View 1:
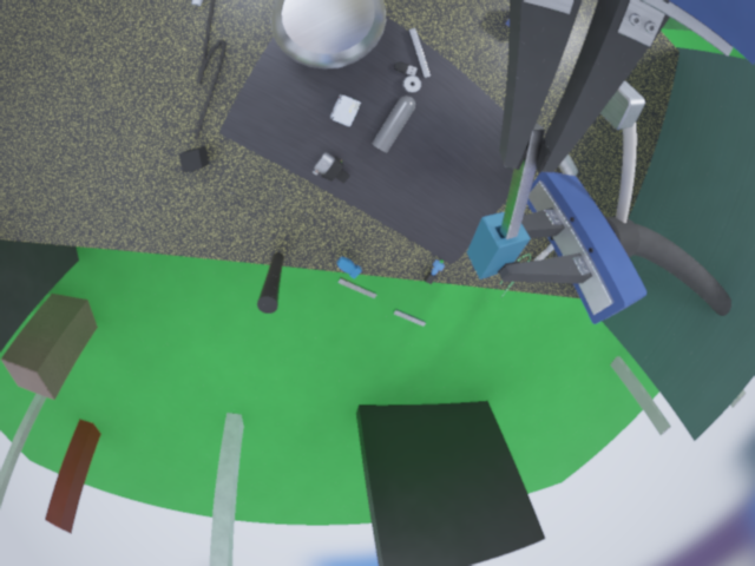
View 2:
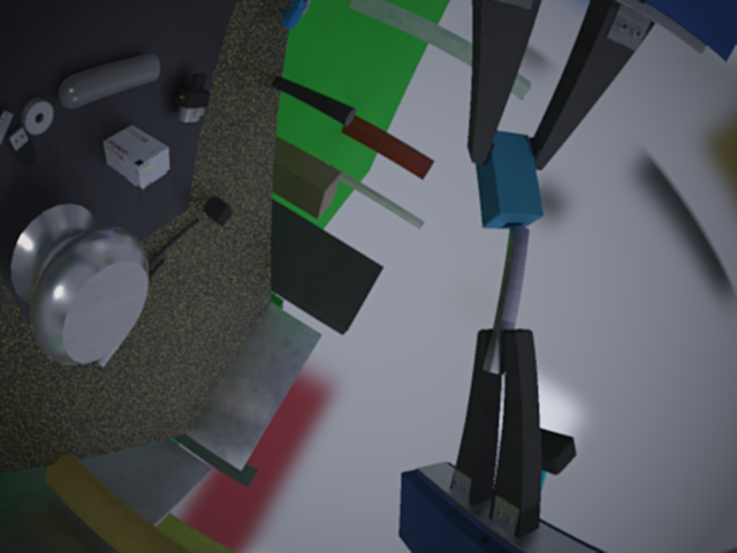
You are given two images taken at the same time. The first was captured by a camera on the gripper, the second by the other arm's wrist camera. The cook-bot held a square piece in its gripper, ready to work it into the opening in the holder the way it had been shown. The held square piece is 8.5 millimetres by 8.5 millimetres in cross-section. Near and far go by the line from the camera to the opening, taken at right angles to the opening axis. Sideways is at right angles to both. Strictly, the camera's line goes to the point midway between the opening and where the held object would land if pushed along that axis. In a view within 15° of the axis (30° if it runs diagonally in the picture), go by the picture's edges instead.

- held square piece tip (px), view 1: (508, 233)
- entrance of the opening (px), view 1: (503, 231)
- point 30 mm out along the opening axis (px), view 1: (520, 201)
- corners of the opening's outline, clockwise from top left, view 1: (494, 226), (506, 223), (513, 235), (501, 239)
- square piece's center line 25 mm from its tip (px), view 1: (516, 201)
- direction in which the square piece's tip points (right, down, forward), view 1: [0.09, 0.61, 0.79]
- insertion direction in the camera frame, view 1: [0.02, 0.41, 0.91]
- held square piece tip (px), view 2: (519, 229)
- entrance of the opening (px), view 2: (512, 225)
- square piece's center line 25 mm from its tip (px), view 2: (513, 276)
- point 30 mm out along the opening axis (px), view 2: (517, 283)
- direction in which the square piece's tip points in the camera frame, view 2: [0.24, -0.96, 0.13]
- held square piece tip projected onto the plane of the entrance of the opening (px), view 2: (519, 225)
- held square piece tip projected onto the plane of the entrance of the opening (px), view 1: (507, 235)

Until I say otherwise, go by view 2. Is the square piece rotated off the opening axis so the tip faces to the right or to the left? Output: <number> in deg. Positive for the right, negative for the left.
12

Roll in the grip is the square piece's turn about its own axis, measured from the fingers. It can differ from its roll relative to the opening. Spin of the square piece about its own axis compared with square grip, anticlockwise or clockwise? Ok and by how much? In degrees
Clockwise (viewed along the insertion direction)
19° anticlockwise

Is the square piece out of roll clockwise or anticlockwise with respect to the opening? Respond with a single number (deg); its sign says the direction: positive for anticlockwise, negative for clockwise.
0

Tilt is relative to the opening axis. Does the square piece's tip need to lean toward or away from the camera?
It needs to lean toward the camera.

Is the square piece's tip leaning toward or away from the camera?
It's leaning away from the camera.
